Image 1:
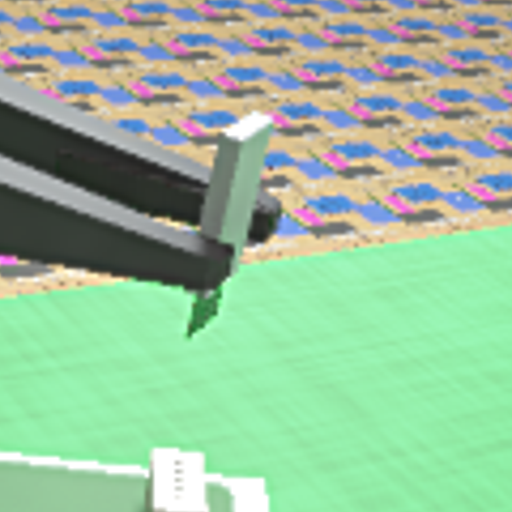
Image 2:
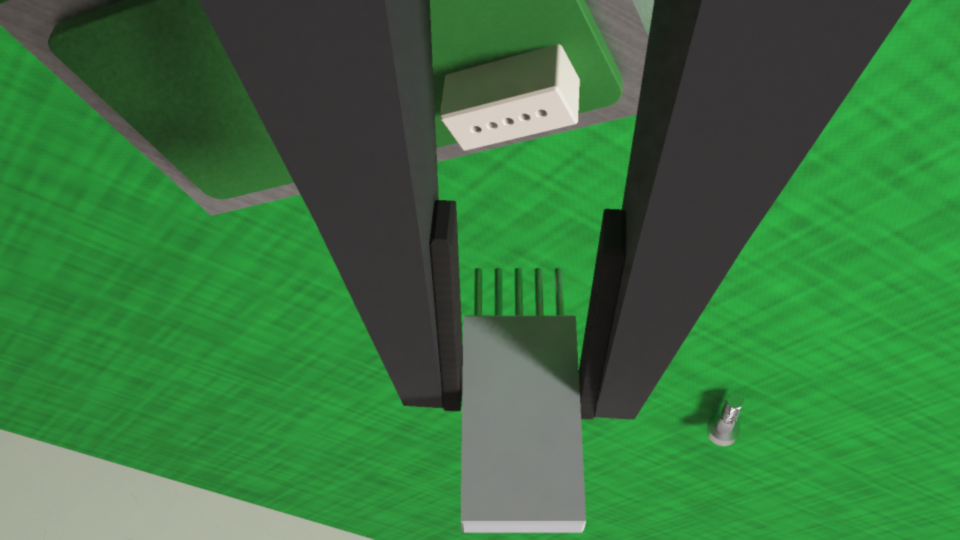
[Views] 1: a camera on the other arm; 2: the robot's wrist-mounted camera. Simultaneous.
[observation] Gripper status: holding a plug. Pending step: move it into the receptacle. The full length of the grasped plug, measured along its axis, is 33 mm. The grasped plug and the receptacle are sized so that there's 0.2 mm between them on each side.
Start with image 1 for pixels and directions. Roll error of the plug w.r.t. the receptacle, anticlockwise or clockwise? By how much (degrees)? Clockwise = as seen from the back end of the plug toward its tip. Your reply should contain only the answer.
25° clockwise
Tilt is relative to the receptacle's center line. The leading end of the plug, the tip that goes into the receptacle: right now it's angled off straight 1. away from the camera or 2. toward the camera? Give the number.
2
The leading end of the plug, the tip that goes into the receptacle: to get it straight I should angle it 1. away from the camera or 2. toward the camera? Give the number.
1
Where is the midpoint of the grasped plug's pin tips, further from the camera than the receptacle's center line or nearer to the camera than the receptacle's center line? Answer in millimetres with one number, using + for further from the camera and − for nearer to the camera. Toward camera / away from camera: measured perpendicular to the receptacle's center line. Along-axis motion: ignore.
+3.3
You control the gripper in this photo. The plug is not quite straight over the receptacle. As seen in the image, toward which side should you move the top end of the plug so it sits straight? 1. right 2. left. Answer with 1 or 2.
2
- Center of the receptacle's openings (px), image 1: (178, 479)
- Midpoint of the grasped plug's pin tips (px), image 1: (200, 327)
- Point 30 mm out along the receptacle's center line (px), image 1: (205, 312)
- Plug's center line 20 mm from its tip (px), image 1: (228, 207)
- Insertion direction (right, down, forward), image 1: [-0.15, 0.94, 0.31]
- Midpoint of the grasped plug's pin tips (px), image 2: (518, 269)
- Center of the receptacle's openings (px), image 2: (508, 121)
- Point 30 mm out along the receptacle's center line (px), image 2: (492, 302)
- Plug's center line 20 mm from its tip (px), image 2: (521, 416)
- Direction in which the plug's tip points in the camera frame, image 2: [0.00, -0.86, 0.50]
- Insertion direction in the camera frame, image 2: [0.08, -0.84, 0.54]
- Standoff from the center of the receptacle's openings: 25.7 mm
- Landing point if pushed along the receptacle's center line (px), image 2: (529, 116)
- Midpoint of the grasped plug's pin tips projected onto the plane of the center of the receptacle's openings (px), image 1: (178, 468)
